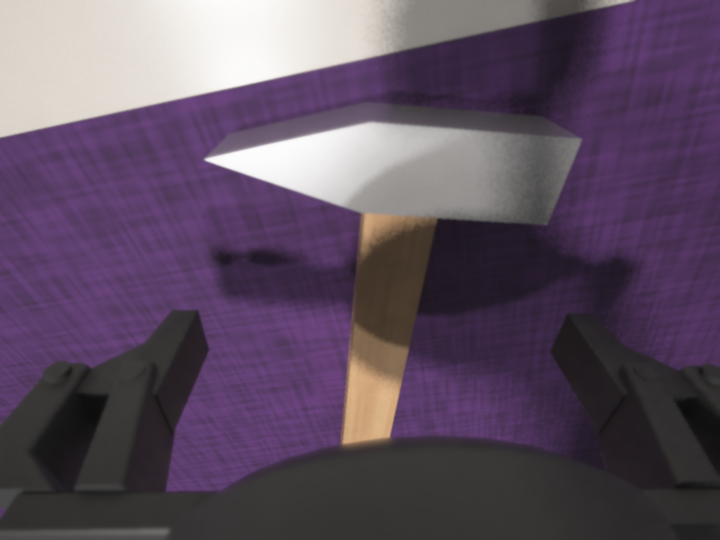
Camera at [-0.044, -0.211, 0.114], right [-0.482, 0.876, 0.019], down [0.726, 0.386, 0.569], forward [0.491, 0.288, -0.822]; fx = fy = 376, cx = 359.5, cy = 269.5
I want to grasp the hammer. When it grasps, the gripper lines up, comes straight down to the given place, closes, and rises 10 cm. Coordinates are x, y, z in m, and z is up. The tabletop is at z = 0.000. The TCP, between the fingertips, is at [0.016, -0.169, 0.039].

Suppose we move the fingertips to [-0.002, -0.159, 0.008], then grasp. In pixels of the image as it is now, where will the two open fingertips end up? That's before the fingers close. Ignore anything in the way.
[279, 238] and [574, 242]

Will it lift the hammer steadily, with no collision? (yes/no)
yes

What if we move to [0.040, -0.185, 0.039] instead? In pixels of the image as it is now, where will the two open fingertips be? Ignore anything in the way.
[123, 366] and [456, 368]

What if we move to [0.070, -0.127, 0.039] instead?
[274, 463] and [531, 462]

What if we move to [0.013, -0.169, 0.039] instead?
[206, 324] and [565, 327]

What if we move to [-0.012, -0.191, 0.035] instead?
[144, 202] and [566, 209]

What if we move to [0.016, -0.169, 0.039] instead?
[202, 330] and [557, 333]
